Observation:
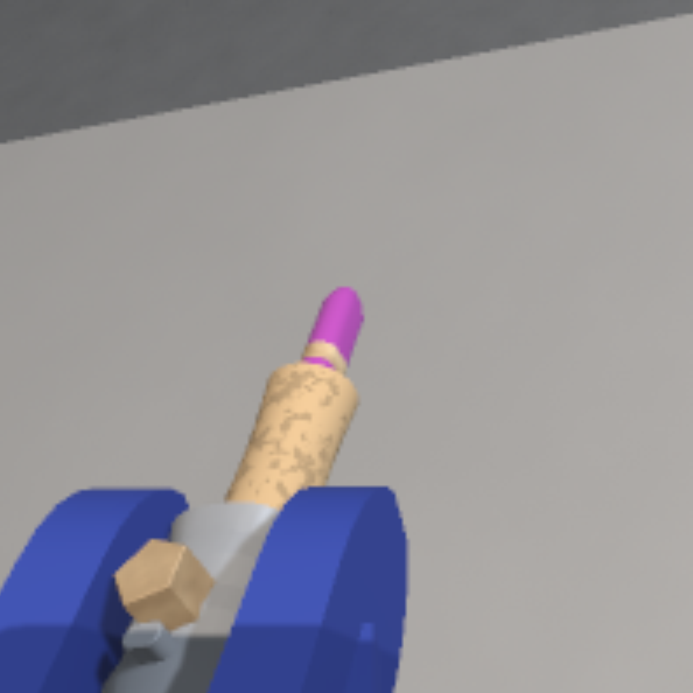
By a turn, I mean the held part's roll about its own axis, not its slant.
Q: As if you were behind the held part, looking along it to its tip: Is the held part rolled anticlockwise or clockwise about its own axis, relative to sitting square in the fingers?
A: anticlockwise
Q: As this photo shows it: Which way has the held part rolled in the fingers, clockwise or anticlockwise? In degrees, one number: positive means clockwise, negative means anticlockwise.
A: -12.9
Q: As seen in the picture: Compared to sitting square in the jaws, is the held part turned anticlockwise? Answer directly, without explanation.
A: yes
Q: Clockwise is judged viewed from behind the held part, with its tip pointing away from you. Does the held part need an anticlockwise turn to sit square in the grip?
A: no
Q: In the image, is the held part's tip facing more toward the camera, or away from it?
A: away
